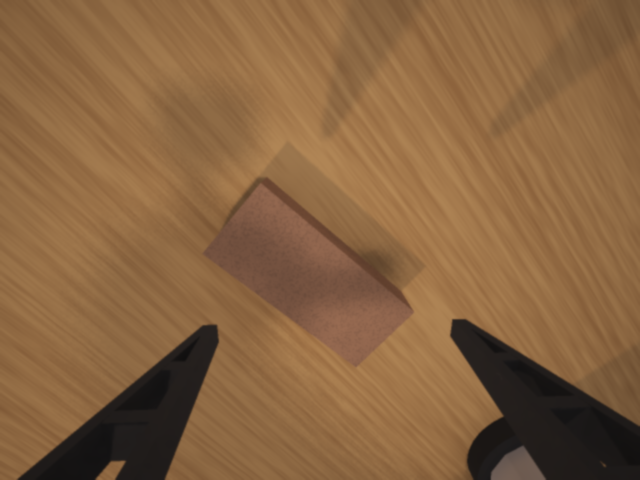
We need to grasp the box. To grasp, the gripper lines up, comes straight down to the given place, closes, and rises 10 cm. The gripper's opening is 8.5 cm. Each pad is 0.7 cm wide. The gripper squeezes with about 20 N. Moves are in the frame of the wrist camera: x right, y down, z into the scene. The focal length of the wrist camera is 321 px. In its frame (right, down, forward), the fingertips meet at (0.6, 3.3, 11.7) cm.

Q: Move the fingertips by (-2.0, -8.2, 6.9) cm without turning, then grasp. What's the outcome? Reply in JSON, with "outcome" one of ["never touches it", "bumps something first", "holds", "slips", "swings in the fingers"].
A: {"outcome": "never touches it"}
